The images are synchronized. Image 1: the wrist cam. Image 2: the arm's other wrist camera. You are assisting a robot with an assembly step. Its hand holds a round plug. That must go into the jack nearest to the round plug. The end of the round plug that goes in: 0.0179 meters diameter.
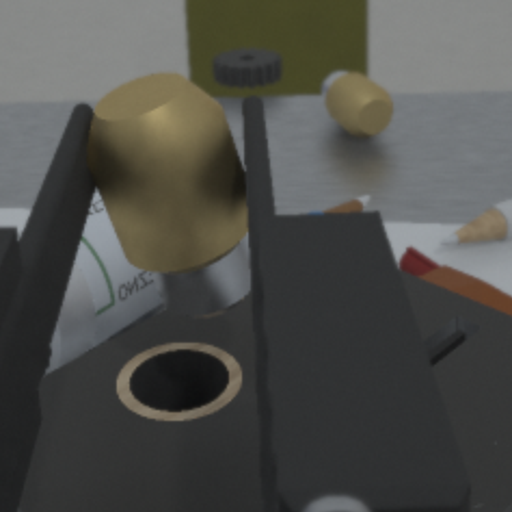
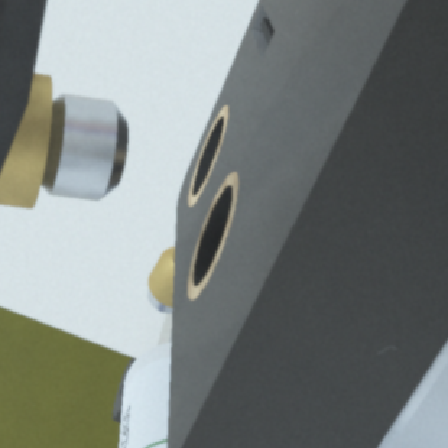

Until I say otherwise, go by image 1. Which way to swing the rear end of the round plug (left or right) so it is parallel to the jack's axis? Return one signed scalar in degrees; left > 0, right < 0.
-15
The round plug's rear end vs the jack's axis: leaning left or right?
Left
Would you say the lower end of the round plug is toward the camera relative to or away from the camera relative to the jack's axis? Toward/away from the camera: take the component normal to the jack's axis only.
Toward
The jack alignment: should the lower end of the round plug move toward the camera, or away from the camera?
Away
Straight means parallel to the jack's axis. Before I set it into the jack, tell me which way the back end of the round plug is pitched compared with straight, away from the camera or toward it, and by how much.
Toward the camera by 4°
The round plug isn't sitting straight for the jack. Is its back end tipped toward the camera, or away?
Toward
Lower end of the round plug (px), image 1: (214, 293)
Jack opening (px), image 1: (179, 379)
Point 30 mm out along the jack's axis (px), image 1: (168, 232)
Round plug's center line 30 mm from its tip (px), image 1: (159, 146)
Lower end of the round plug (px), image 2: (118, 152)
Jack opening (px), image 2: (212, 235)
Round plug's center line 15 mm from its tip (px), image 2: (34, 141)
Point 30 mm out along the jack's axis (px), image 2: (46, 177)
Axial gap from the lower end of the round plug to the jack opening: 20 mm
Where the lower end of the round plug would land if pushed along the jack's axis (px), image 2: (228, 190)
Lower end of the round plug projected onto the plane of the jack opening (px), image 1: (220, 389)
